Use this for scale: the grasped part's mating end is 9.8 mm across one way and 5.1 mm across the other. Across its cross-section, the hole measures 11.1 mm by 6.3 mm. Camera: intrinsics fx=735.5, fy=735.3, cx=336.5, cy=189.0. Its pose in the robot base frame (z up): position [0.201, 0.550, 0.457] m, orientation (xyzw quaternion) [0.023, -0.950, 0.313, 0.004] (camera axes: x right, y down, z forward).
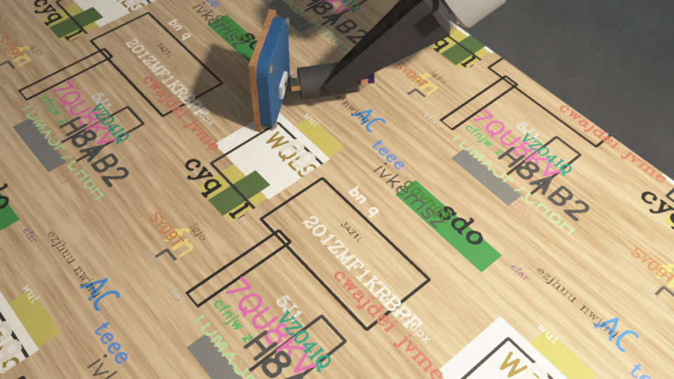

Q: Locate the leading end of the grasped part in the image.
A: (290, 84)
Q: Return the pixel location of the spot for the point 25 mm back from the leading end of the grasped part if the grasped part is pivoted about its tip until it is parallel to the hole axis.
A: (320, 89)
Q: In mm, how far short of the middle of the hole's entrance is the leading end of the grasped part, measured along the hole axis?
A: 5 mm
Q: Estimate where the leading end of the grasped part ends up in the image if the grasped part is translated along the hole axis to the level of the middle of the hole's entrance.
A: (284, 83)
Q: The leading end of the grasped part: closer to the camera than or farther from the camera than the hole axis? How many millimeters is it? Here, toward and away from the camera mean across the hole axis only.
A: Hard to tell from this view: probably between 6 mm closer and 13 mm farther. I'd look again from closer, or from another side.
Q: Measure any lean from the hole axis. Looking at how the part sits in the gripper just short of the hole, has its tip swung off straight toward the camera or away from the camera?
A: Its tip has swung 14° toward the camera.
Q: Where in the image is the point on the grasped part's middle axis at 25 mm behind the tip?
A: (320, 80)
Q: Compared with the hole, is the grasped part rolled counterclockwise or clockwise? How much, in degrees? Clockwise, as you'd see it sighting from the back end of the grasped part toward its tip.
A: Unclear from this view: probably between 18 degrees clockwise and 21 degrees counterclockwise. I'd look again from closer, or from another side.
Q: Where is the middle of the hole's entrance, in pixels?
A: (285, 85)
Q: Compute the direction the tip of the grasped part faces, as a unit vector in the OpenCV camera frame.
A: [-0.98, 0.15, -0.10]
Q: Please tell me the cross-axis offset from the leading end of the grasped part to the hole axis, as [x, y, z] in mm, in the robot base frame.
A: [0.0, 0.0, -1.8]
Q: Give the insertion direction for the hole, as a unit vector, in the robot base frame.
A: [0.99, -0.15, 0.00]
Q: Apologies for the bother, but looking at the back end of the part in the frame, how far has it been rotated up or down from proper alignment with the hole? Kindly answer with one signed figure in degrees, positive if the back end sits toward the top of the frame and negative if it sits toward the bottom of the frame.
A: +16°
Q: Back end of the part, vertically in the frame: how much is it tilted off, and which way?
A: 16°, up
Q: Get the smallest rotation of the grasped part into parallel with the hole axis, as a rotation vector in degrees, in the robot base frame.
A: [0, -1, -21]
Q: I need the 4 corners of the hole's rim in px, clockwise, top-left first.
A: (286, 77), (286, 83), (283, 92), (283, 87)
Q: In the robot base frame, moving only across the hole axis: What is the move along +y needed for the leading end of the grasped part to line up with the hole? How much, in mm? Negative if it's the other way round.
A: 0
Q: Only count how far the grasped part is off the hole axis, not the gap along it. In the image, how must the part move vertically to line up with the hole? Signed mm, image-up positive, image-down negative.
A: -1 mm
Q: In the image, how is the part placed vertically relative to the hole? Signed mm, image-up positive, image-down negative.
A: +1 mm
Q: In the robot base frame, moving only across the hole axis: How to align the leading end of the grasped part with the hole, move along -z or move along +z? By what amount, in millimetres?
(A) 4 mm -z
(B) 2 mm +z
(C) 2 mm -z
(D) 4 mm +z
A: C
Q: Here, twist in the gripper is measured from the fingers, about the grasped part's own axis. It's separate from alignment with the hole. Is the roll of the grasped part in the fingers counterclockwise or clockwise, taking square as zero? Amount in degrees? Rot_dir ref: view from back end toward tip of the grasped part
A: Unclear from this view: somewhere between 4 degrees counterclockwise and 43 degrees counterclockwise. A closer look or another angle would help.
